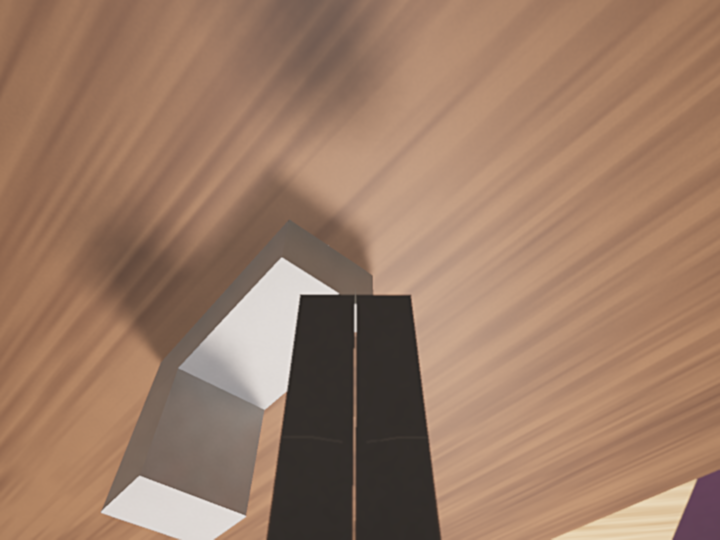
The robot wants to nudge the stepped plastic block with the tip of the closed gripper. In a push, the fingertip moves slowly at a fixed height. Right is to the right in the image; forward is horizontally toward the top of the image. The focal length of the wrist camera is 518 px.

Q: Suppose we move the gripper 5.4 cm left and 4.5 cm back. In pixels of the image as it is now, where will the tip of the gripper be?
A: (150, 445)

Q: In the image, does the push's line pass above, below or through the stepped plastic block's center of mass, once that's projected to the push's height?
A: Above it

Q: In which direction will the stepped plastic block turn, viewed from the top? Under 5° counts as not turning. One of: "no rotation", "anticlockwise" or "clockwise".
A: anticlockwise

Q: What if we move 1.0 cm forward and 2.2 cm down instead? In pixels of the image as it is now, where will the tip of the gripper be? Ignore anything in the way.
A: (355, 221)

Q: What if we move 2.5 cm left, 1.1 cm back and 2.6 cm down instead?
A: (260, 282)
